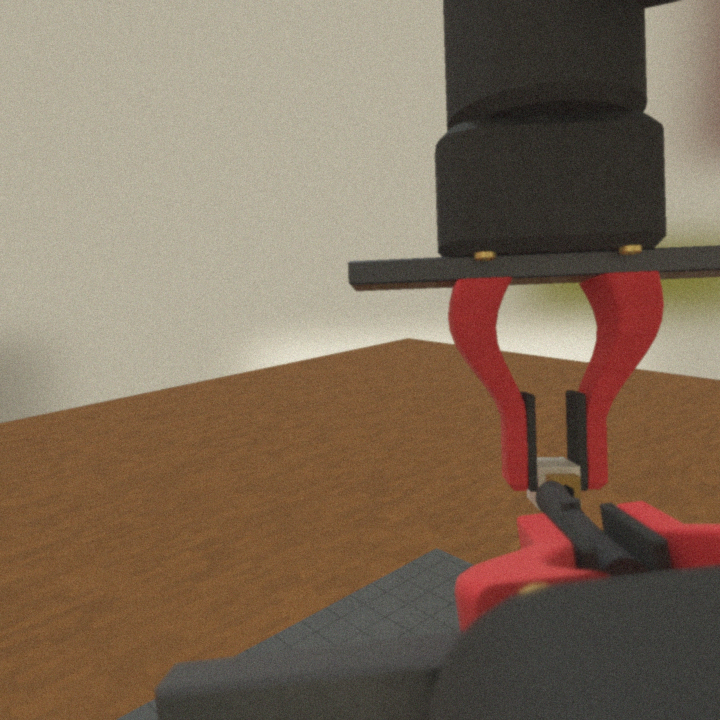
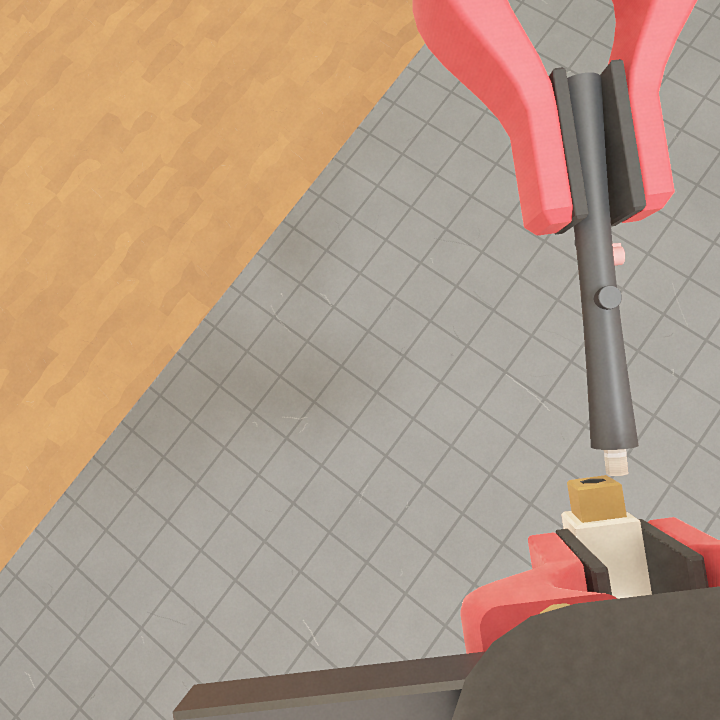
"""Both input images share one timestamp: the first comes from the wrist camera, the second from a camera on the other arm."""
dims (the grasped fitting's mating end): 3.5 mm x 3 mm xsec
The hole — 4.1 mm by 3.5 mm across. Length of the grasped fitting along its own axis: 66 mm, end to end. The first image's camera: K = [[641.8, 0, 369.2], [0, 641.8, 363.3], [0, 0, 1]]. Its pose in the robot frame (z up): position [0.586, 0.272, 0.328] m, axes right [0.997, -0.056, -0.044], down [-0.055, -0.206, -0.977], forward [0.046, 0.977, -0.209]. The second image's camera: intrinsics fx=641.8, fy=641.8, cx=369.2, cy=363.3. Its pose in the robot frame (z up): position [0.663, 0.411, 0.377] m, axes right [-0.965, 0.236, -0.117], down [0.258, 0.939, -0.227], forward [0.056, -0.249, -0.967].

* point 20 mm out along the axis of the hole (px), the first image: (589, 512)
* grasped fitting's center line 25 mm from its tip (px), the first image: (569, 518)
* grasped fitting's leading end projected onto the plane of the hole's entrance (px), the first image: (548, 494)
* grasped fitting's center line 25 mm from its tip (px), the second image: (602, 324)
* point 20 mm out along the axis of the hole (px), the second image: (574, 362)
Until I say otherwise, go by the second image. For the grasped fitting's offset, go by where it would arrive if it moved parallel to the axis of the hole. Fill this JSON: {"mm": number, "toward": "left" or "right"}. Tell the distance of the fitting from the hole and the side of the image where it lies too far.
{"mm": 4, "toward": "right"}
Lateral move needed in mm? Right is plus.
-4 mm
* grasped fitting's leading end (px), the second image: (617, 474)
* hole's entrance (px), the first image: (565, 493)
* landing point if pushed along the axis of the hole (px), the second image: (617, 477)
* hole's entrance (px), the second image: (592, 481)
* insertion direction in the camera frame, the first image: [0.06, 0.01, 1.00]
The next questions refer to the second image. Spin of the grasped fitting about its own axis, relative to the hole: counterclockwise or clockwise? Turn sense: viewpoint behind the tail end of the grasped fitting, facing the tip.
counterclockwise
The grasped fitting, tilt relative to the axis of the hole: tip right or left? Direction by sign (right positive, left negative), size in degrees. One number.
-3
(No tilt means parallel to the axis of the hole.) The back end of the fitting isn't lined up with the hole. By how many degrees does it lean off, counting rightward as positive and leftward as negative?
+3°
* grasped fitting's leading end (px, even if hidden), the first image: (548, 494)
